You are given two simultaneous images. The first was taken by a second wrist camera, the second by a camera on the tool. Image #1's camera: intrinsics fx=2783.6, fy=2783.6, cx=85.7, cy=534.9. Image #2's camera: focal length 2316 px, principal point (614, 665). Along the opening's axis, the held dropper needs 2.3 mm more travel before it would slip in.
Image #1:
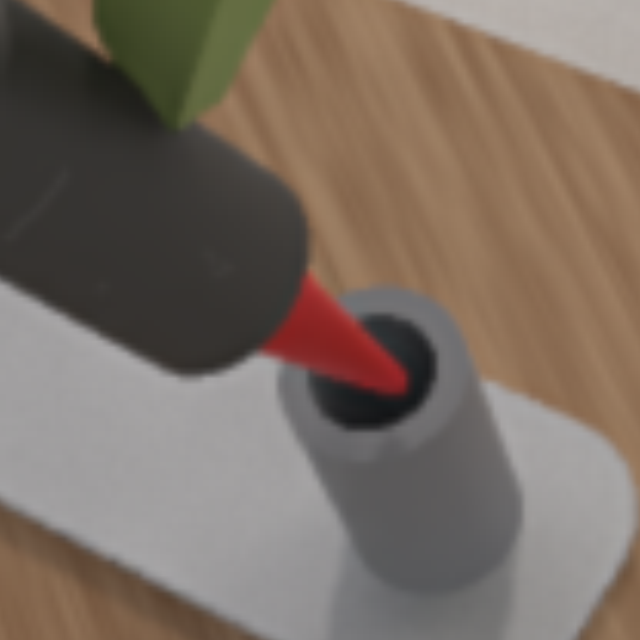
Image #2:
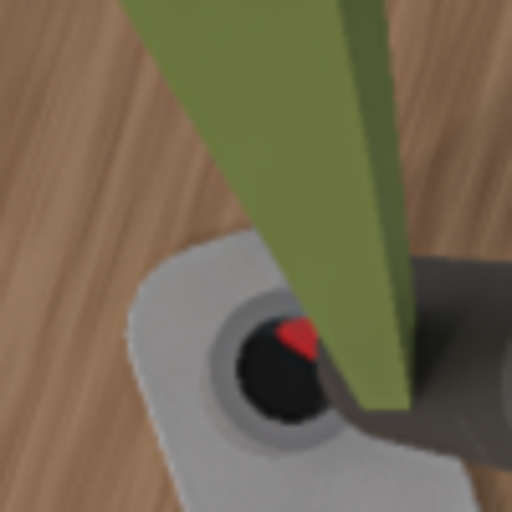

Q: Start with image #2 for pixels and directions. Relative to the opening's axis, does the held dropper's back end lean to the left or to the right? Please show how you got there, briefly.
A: Tip at (288, 331)
30 mm back along its center line: (425, 352)
If it were straight, that would be at (314, 302)
The difference has a component of 112.5 px to the right
At about 12.3 px/mm, that's 112.5 / 12.3 = 9.1 mm
Its back end leans asin(9.1 / 30) = 18° that way, so its tip points to the left
=> Right
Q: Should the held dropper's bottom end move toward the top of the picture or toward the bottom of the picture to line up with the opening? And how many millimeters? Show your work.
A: Tip at (288, 331), opening at (290, 369)
Gap along the axis ≈ 2.3 mm
Pushed straight in, it lands at (287, 333)
Its miss has a component of 36.0 px toward the top of the picture
Scale that way ≈ 10.69 px/mm
Offset = 36.0 / 10.69 = 3.4 mm
=> Down, 3.4 mm
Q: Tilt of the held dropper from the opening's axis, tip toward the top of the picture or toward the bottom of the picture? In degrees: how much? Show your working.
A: Tip at (288, 331)
30 mm back along its center line: (425, 352)
If it were straight, that would be at (314, 302)
The difference has a component of 46.7 px toward the bottom of the picture
At about 12.39 px/mm, that's 46.7 / 12.39 = 3.8 mm
Its back end leans asin(3.8 / 30) = 7° that way, so its tip points toward the top of the picture
=> Up, 7°
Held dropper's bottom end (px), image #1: (396, 383)
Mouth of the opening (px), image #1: (372, 372)
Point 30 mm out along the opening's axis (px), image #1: (282, 173)
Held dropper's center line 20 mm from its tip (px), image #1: (256, 296)
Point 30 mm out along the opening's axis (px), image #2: (316, 347)
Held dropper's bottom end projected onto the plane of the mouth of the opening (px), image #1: (402, 397)
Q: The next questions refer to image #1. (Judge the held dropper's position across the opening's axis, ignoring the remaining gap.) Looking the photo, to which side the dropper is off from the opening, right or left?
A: Right
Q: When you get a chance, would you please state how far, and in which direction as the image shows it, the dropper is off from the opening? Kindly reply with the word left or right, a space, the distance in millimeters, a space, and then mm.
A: right 1.4 mm
